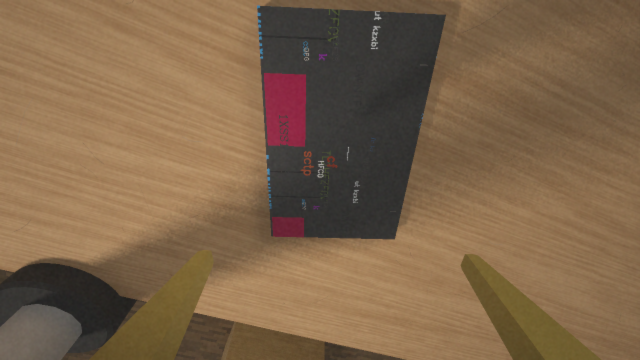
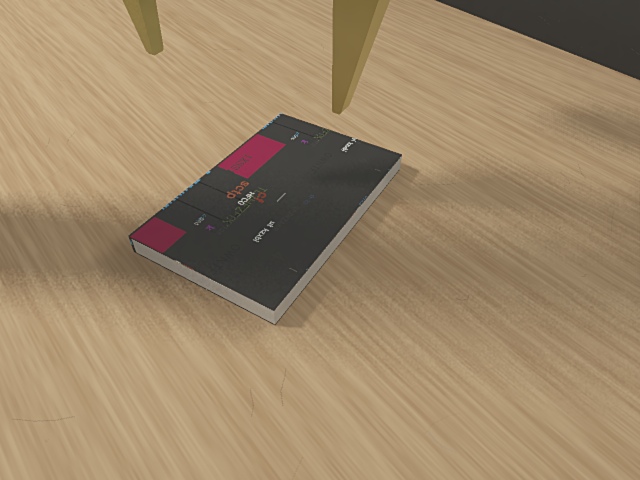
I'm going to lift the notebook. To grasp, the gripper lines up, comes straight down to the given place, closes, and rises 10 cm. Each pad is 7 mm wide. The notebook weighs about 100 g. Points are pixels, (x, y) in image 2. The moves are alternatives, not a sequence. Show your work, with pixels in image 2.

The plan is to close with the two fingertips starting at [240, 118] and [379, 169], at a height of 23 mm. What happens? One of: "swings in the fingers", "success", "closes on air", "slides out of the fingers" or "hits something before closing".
Way in: clear.
Between the pads: nothing. They close 11 mm short of it.
Answer: closes on air

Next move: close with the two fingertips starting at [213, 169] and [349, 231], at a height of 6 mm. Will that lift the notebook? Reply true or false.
Way in: clear.
The fingers overlap it by 6 mm from their tips.
Width at the pads: 84 mm
Once gripped, the pads press on it head-on.
Weight: about 100 g
Center of mass: [278, 199], 1 mm horizontally from the middle of where it's gripped
The pads can hold that.
Answer: true

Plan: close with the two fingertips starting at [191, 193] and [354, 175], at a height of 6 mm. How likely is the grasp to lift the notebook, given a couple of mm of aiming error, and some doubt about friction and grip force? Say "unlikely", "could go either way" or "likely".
Way in: a finger hits the notebook at [354, 166].
Answer: unlikely
